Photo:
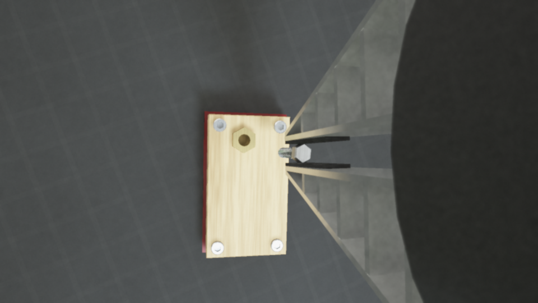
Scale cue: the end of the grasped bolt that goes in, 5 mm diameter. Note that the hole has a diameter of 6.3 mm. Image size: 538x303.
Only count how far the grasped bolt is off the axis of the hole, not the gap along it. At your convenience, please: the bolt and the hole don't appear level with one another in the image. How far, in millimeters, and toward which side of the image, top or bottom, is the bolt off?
Toward the bottom, 5.4 mm
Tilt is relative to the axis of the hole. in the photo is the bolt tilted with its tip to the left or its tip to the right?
left
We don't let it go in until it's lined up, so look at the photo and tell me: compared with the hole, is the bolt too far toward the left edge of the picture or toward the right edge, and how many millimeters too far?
Toward the right edge, 15.6 mm
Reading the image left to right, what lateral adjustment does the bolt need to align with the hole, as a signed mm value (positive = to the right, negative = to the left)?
-15.6 mm
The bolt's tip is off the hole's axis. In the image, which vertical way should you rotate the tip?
Up
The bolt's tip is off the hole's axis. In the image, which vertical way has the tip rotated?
Down
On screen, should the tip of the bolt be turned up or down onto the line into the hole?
up
